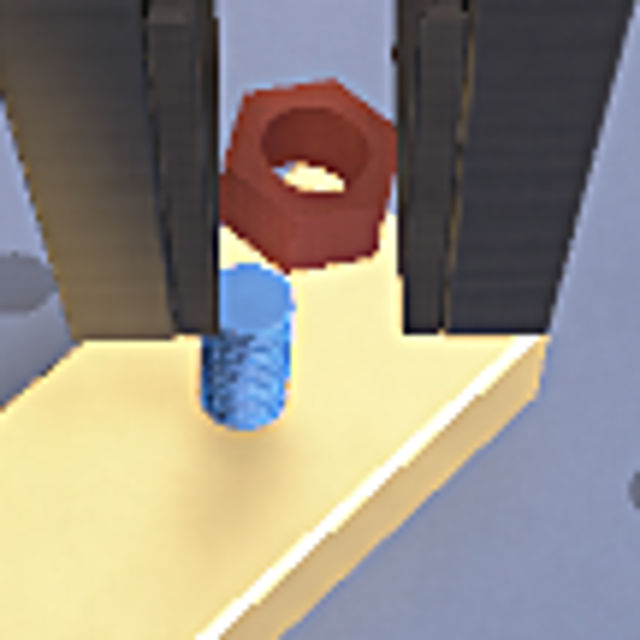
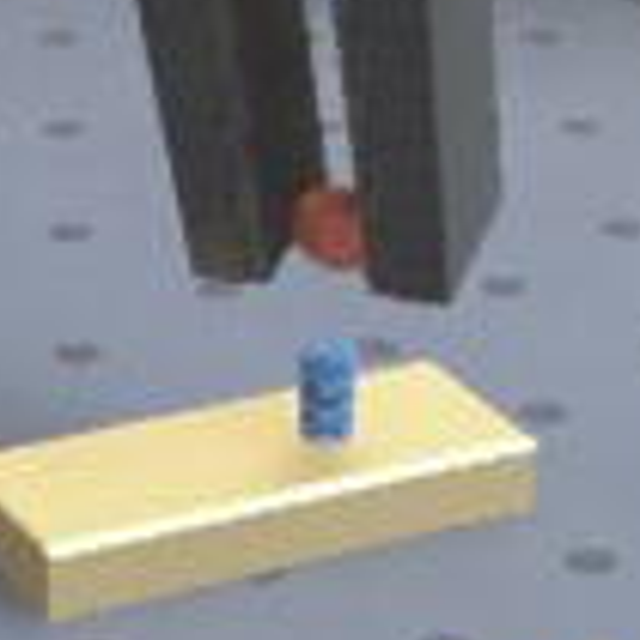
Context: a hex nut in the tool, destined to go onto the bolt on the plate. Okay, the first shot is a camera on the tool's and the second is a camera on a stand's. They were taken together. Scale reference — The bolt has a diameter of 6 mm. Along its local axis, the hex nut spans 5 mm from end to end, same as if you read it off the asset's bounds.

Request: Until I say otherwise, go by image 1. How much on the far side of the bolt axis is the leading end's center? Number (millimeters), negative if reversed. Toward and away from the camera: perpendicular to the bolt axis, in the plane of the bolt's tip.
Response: -3

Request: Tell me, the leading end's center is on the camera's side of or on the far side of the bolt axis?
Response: camera's side

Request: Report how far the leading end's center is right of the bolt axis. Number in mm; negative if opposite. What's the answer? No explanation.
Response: 3

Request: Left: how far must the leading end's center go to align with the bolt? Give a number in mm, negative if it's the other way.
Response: 3
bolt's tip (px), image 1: (248, 297)
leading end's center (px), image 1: (303, 206)
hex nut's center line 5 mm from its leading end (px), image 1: (315, 149)
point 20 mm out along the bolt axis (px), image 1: (261, 74)
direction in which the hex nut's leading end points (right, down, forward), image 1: [-0.13, 0.60, 0.79]
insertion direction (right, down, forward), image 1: [-0.05, 0.60, 0.80]
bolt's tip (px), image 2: (329, 345)
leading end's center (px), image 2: (347, 252)
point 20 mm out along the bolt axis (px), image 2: (334, 167)
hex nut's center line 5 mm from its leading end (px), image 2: (353, 207)
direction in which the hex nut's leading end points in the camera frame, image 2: [-0.13, 0.88, 0.46]
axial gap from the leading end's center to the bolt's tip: 12 mm
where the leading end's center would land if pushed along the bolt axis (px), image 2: (344, 361)
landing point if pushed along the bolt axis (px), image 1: (292, 337)
